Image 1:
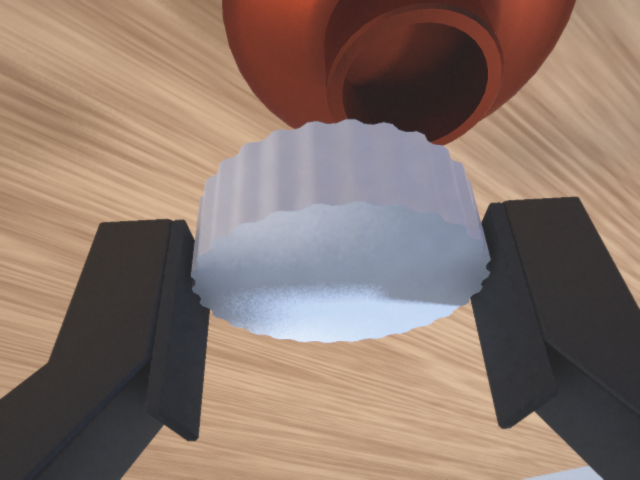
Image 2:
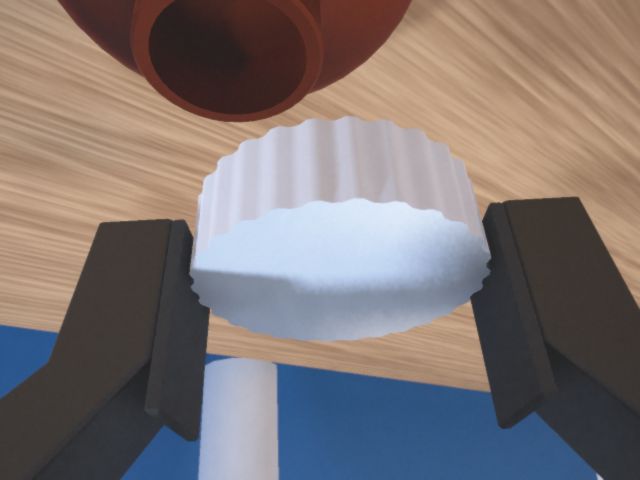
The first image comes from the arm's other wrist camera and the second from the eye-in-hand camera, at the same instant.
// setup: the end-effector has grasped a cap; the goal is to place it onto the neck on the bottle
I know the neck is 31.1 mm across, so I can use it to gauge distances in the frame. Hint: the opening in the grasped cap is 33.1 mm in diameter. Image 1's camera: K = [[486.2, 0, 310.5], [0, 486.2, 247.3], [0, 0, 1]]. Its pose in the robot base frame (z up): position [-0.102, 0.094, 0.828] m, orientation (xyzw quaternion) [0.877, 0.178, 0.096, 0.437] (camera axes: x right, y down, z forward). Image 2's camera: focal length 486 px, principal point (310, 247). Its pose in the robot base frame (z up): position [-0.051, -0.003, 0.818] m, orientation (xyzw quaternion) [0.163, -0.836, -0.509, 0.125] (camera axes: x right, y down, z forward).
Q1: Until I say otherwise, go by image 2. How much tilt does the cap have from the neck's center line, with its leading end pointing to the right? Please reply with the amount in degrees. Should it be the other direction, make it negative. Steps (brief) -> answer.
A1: Leading end at (334, 217)
10 mm back along its center line: (338, 281)
If it were straight, that would be at (339, 284)
The difference has a component of 1.5 px to the left
At about 7.72 px/mm, that's 1.5 / 7.72 = 0.2 mm
Its back end leans asin(0.2 / 10) = 1° that way, so its leading end points to the right
Final answer: 1

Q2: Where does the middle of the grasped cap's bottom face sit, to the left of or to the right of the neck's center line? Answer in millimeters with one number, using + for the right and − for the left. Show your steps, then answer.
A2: Leading end at (334, 217), neck at (229, 60)
Gap along the axis ≈ 30.0 mm
Pushed straight on, it lands at (322, 61)
Its miss has a component of 93.2 px to the right
Scale that way ≈ 6.06 px/mm
Offset = 93.2 / 6.06 = 15.4 mm
Final answer: 15.4

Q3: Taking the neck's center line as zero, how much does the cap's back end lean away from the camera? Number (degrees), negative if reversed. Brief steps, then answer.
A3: If it were straight, the cap would be seen about 60° from end-on
It's seen about 55° from end-on
Its back end leans 60 - 55 = 5° nearer to the camera, so its leading end points further from the camera
Final answer: -5
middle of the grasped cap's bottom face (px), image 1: (334, 219)
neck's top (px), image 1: (413, 91)
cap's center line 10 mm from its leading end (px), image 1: (339, 282)
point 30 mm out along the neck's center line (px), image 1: (443, 221)
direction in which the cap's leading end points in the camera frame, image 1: [-0.03, -0.85, 0.53]
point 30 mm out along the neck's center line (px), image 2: (222, 218)
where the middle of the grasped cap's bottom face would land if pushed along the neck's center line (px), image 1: (327, 89)

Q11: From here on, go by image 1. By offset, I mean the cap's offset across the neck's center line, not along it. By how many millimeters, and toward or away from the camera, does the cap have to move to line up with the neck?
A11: 4.0 mm away from the camera.

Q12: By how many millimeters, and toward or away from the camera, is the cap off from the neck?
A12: 4.0 mm toward the camera.
